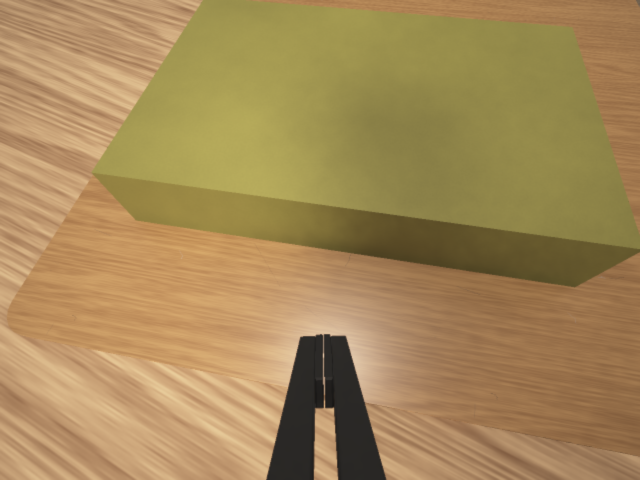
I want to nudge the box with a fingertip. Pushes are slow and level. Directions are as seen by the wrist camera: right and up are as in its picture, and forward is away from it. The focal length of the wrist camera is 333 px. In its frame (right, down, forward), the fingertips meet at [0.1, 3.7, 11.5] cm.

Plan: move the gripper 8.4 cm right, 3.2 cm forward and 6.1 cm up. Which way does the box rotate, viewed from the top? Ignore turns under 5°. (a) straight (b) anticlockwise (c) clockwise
b
